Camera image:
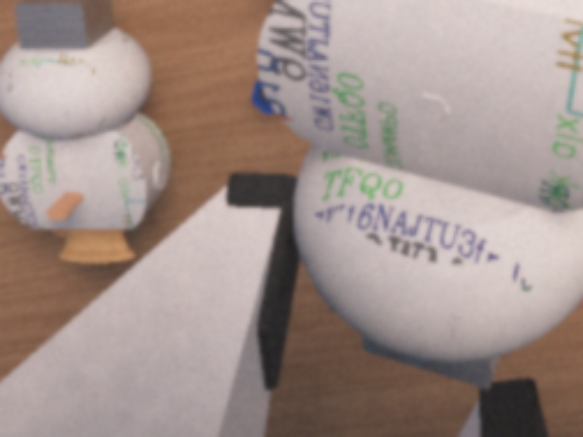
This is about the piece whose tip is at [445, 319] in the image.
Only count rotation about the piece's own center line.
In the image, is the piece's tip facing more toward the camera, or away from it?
Away
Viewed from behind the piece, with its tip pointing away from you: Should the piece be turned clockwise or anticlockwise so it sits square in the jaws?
Anticlockwise
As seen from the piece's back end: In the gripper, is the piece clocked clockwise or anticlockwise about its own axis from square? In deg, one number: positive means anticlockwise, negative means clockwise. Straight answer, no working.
-16
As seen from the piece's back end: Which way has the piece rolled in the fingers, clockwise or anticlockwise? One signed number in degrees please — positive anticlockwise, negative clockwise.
-16
